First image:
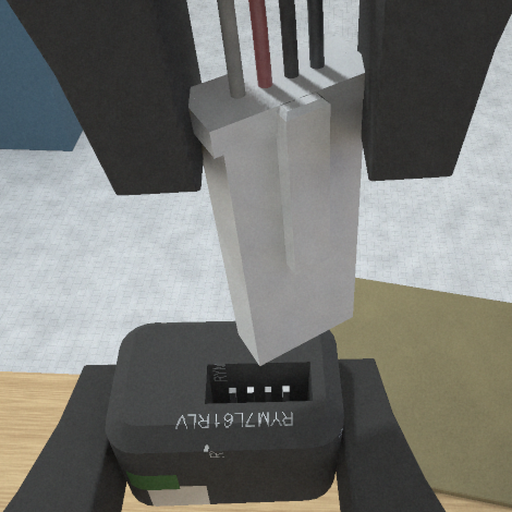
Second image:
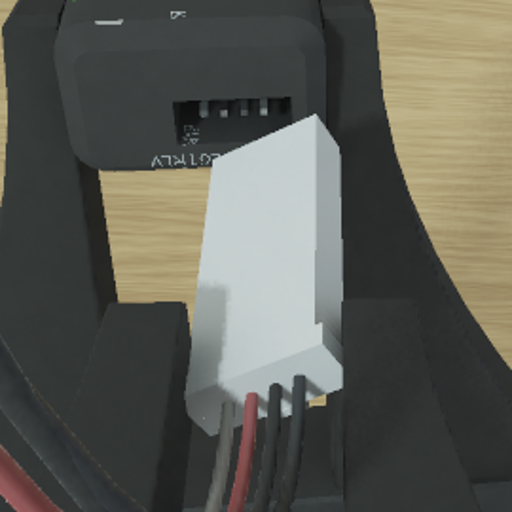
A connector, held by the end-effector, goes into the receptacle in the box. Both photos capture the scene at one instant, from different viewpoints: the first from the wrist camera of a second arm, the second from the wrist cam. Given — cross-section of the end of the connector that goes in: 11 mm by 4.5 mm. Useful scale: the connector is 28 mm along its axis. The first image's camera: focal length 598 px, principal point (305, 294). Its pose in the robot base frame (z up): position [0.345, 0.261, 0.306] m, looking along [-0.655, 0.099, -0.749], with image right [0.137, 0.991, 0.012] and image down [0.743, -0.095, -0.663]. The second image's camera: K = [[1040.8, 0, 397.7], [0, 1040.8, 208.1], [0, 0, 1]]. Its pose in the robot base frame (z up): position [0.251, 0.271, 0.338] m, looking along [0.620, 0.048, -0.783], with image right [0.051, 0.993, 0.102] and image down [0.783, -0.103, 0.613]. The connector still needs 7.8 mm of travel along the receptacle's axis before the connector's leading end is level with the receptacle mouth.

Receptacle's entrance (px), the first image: (259, 382)
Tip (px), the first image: (296, 327)
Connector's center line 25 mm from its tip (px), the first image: (281, 122)
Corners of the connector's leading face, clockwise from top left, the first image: (238, 335), (329, 290), (352, 318), (260, 367)
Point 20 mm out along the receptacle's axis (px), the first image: (253, 253)
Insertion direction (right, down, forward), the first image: [-0.03, 0.66, 0.75]
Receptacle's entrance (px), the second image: (234, 121)
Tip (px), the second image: (276, 152)
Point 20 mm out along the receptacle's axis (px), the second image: (234, 250)
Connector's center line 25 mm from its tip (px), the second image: (265, 356)
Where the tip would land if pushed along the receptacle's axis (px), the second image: (273, 106)
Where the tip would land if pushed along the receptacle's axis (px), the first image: (294, 370)

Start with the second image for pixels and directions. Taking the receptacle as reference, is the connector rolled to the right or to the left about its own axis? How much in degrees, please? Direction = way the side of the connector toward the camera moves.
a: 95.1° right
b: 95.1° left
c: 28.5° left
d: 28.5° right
c

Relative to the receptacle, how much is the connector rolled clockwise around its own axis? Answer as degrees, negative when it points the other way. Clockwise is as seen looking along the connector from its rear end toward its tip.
-28.5

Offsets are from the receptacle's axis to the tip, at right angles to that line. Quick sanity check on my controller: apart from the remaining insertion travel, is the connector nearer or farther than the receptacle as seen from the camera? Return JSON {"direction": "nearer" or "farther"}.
{"direction": "nearer"}

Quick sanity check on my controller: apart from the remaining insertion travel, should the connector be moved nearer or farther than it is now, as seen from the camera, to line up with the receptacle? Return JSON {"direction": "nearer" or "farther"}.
{"direction": "farther"}

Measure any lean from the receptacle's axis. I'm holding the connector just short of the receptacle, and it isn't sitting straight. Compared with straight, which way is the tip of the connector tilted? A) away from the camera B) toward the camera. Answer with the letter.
B

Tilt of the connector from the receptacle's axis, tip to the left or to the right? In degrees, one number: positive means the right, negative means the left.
+3.8

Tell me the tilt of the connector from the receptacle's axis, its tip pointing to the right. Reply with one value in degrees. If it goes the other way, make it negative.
+3.8

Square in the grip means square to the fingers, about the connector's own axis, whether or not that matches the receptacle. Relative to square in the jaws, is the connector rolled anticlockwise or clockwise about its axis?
Anticlockwise

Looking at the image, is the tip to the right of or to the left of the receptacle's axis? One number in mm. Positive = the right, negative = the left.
+3.9

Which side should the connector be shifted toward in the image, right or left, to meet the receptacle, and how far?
Left, 3.9 mm

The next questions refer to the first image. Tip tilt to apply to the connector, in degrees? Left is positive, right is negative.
+3.8°

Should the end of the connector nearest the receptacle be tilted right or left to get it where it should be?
left
